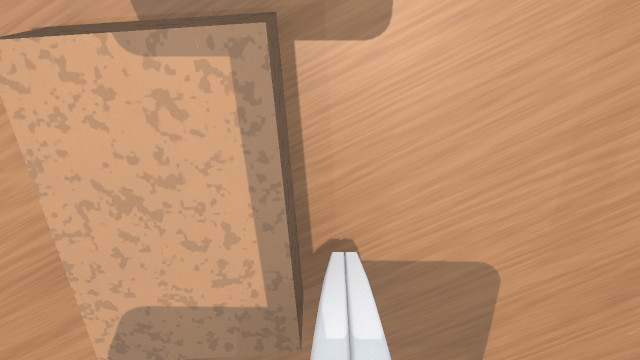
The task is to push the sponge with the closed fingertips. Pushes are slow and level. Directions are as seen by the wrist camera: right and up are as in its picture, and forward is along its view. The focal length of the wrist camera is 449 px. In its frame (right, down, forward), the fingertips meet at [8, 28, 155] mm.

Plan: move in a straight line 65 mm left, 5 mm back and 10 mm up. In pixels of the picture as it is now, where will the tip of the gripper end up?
[149, 233]

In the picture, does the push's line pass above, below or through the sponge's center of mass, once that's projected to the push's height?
Below it

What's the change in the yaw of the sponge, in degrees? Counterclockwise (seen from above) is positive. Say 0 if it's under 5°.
-40
